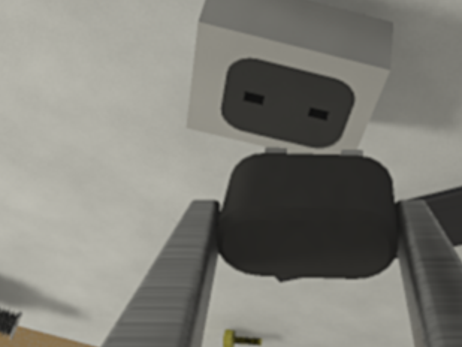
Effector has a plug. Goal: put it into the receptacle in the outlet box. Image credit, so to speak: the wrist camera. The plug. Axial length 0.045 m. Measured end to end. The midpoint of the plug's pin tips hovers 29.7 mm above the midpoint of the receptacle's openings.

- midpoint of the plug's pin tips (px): x=314, y=153
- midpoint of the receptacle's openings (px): x=286, y=106
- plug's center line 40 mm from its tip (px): x=307, y=236
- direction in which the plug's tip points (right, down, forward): [0.05, -0.58, 0.81]
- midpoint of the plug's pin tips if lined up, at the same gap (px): x=273, y=174
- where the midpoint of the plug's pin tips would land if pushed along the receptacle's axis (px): x=324, y=84
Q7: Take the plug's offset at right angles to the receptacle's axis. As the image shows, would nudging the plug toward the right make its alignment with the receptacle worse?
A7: Yes
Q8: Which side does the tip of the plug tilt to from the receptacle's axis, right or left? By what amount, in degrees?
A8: left, 1°
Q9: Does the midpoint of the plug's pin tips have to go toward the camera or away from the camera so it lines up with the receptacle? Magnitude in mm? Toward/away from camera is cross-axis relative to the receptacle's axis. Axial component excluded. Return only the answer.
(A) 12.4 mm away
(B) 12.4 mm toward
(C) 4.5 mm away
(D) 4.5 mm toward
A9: A
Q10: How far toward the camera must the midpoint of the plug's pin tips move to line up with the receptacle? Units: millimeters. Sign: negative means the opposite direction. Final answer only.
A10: -12.4
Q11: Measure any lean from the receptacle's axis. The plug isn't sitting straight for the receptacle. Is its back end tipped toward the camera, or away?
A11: Toward
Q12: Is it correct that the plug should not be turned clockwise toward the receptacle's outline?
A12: No
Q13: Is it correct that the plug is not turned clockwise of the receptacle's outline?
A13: Yes
